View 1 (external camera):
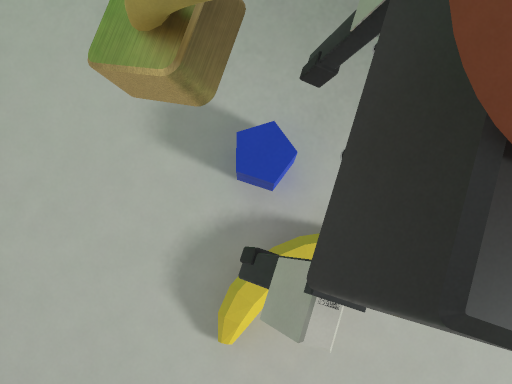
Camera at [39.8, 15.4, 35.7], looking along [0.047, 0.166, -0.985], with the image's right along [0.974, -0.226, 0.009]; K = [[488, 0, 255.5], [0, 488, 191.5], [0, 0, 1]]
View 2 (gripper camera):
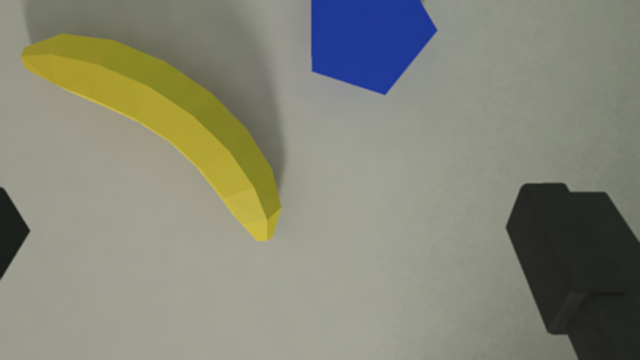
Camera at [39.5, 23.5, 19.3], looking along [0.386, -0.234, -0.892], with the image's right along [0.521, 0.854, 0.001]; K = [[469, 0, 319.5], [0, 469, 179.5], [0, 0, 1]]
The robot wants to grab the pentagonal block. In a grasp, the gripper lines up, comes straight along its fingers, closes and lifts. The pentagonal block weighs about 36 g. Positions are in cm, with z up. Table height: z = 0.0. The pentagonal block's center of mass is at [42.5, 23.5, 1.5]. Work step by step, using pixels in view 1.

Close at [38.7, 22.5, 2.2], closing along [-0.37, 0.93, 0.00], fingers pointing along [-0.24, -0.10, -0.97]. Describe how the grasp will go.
Open fingertips: [177, 129] and [248, 232]
Their height above the table: 2.2 cm
Way in: clear.
Between the pads: nothing. They close 0.9 cm to the side of it.
Answer: The fingers miss it, and close on air.
